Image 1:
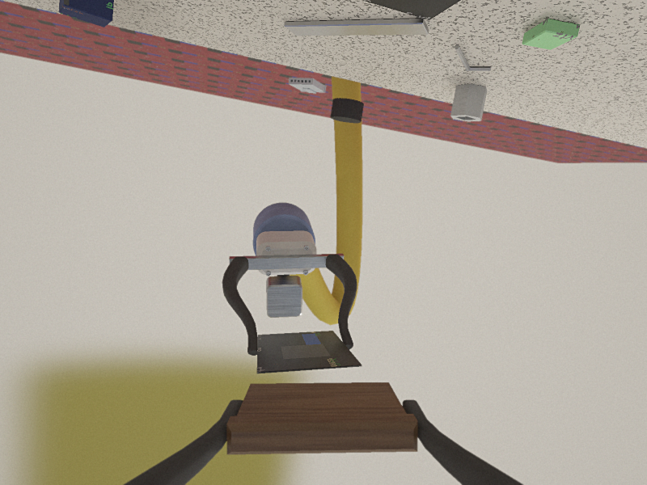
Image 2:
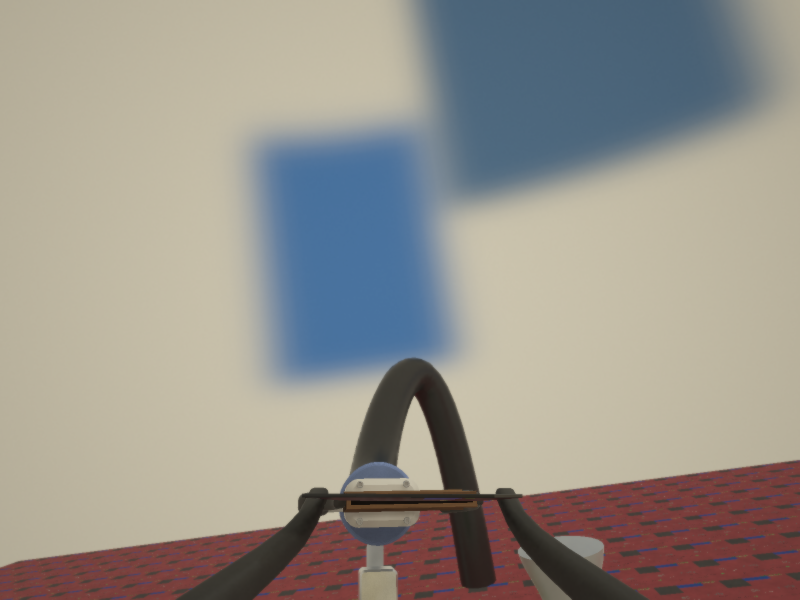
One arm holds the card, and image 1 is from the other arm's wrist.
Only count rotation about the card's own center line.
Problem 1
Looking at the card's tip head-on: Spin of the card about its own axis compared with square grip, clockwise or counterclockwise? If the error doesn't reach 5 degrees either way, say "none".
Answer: none
